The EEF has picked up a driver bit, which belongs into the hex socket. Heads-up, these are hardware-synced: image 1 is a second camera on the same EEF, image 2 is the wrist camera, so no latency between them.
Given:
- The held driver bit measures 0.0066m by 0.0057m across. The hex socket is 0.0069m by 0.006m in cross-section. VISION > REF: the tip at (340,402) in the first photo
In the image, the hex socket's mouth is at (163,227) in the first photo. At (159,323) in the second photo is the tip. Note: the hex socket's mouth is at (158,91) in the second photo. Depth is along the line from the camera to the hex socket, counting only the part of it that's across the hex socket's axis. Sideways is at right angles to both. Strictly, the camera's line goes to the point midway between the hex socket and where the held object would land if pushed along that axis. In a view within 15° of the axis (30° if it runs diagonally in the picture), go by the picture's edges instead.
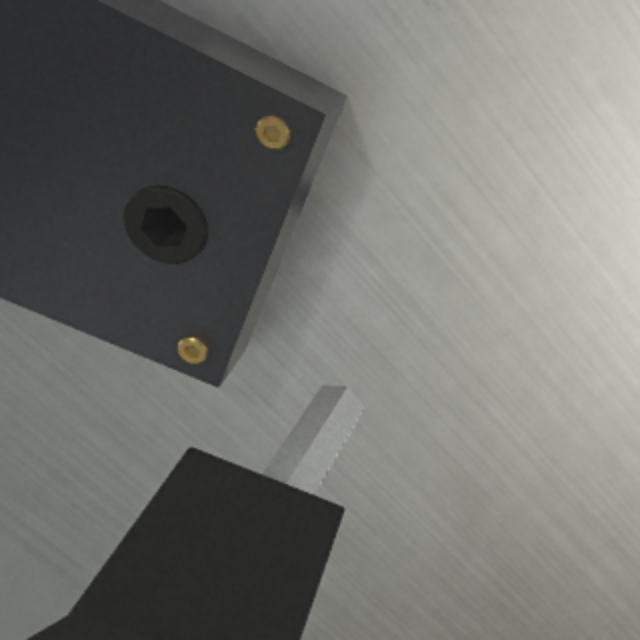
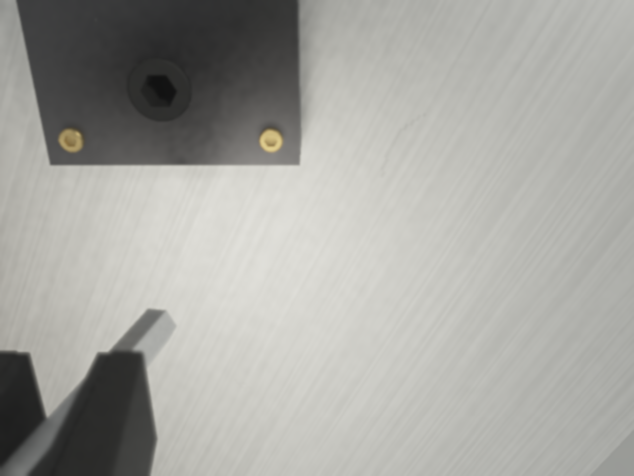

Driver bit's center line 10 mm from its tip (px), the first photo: (307,455)
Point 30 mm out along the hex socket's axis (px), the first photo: (52,316)
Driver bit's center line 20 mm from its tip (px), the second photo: (102,391)
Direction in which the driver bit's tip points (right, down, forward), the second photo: [0.18, -0.36, 0.91]
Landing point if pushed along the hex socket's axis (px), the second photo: (188,249)
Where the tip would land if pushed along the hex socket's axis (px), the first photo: (381,310)
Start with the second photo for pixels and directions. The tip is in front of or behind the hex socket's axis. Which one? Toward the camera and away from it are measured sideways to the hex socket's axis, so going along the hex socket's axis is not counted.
Behind
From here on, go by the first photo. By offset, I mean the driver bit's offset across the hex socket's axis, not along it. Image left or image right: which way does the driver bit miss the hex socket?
Image right
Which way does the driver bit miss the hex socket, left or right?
right
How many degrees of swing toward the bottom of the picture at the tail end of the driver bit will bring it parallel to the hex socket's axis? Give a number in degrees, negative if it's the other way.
-6
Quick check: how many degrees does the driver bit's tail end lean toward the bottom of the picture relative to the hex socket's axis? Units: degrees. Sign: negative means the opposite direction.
6
